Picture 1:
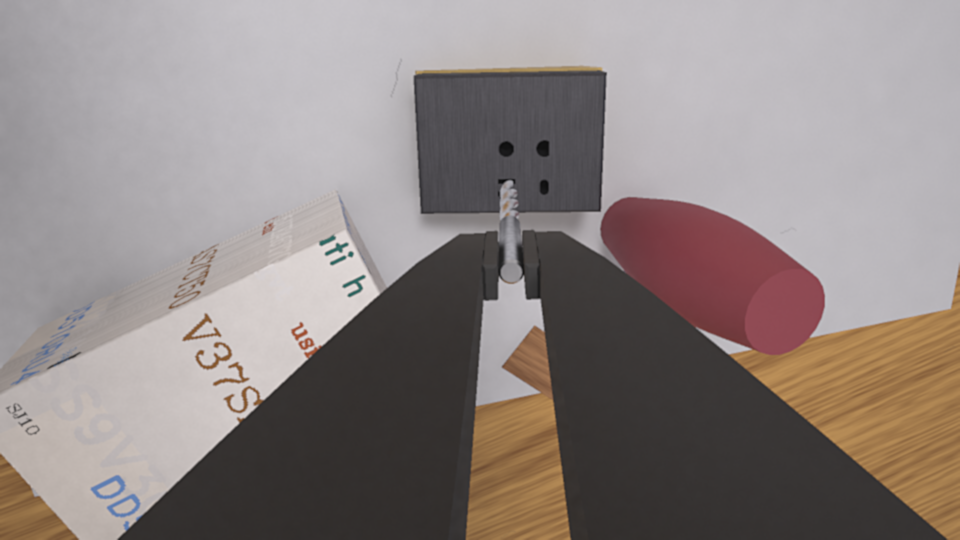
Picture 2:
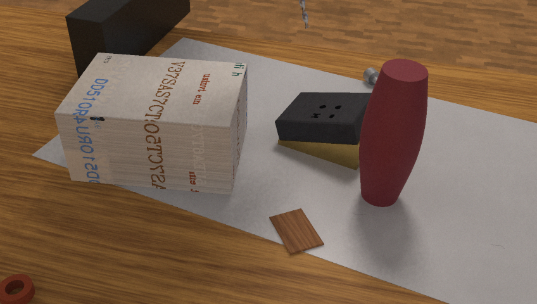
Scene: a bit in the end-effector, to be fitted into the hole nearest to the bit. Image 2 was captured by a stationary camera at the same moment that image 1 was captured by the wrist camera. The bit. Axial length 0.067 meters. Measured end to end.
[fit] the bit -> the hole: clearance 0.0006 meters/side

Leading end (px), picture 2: [307, 27]
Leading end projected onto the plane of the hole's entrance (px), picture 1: [507, 149]
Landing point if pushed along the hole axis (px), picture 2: [323, 106]
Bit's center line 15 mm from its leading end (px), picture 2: [303, 7]
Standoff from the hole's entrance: 66 mm
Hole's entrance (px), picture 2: [322, 106]
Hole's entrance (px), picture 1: [506, 149]
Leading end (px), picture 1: [508, 188]
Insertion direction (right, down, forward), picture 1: [0.02, -0.34, 0.94]
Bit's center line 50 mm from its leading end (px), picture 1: [510, 243]
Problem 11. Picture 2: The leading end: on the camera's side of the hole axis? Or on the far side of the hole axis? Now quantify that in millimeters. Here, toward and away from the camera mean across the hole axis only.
0 mm
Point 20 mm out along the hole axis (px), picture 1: [506, 158]
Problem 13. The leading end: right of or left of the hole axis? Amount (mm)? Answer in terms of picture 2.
Right, 1 mm
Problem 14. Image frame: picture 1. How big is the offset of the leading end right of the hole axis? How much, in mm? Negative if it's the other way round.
1
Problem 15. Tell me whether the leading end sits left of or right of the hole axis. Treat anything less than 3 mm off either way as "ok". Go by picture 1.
ok
